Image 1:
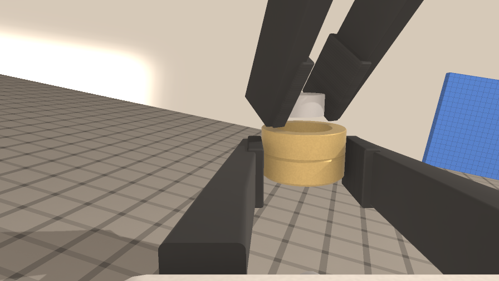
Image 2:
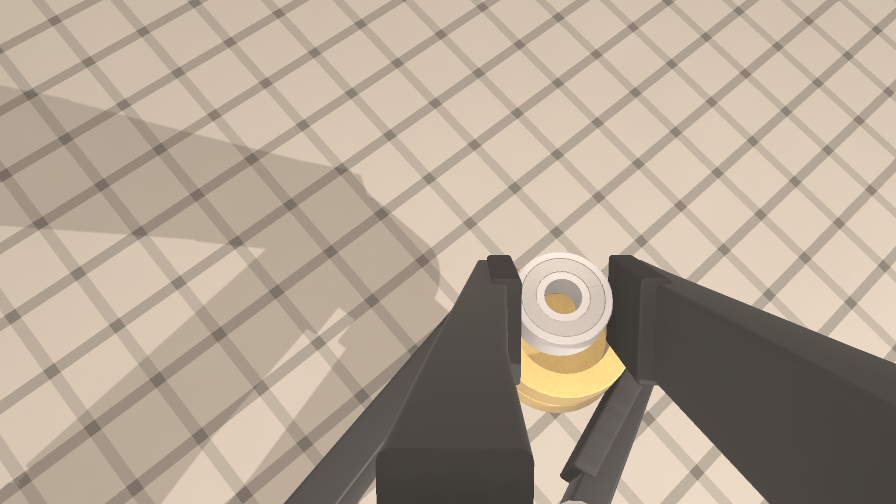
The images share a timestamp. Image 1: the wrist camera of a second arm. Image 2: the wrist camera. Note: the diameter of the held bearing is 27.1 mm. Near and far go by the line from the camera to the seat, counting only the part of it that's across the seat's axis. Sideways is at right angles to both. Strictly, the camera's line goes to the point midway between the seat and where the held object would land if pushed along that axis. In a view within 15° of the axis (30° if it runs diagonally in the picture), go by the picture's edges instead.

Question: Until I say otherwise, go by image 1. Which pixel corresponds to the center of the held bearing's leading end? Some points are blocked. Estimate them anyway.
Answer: (296, 114)
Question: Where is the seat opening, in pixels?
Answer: (303, 127)
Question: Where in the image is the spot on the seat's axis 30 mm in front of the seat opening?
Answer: (305, 64)
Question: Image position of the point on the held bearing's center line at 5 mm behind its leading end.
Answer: (296, 104)
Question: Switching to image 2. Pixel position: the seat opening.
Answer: (563, 326)
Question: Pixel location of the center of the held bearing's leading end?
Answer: (557, 309)
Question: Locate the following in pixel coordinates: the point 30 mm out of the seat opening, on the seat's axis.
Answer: (580, 289)
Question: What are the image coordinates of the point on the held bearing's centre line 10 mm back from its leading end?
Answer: (563, 296)
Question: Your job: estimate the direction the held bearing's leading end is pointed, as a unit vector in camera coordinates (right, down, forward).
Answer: [0.00, 0.44, 0.90]
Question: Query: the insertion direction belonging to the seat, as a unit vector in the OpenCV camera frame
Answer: [0.02, 0.41, 0.91]
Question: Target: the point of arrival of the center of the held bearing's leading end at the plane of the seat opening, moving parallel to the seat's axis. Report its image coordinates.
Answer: (554, 316)
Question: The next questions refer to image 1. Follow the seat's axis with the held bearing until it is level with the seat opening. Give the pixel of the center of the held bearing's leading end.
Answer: (295, 126)
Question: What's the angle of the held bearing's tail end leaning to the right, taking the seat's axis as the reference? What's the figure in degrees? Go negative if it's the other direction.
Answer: 0
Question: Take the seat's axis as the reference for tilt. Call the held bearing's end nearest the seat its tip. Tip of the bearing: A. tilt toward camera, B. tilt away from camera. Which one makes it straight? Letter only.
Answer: B
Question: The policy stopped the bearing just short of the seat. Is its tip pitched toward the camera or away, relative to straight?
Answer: Its tip is pitched toward the camera.
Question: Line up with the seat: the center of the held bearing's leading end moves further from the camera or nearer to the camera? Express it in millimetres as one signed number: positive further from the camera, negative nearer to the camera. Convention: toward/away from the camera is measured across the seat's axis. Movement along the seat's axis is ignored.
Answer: -0.7
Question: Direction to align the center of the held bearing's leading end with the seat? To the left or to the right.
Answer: Right
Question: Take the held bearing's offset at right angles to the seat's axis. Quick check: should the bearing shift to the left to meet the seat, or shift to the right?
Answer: It should shift to the right.
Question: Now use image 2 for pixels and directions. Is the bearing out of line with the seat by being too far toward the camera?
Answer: No
